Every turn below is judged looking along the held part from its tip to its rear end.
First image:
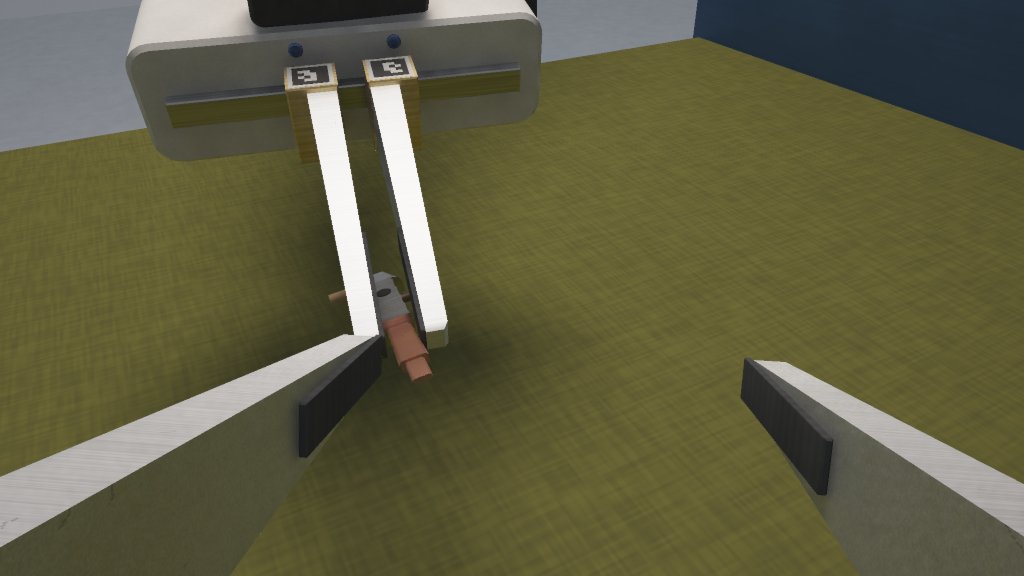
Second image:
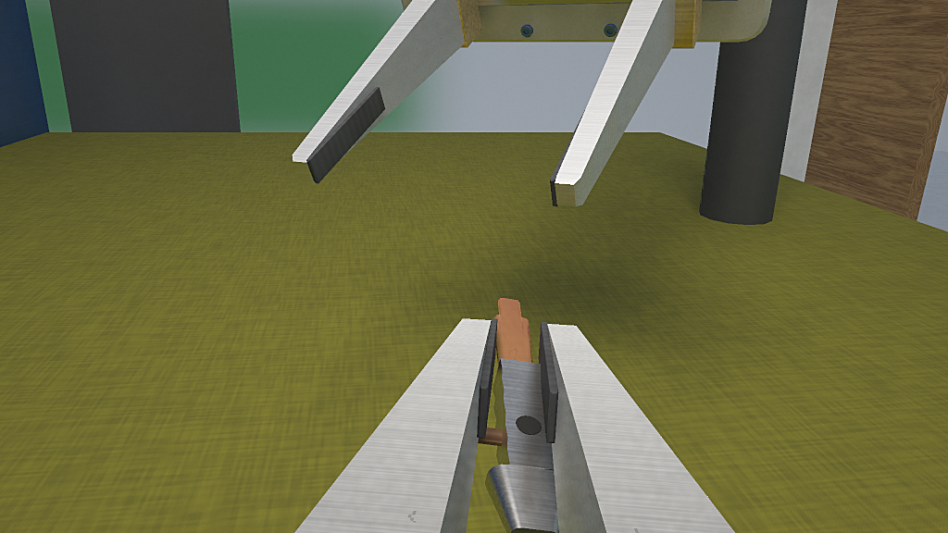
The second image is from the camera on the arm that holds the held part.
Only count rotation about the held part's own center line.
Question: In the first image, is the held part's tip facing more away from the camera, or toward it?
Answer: Toward

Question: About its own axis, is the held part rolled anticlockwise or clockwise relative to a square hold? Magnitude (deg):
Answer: Anticlockwise, 9°
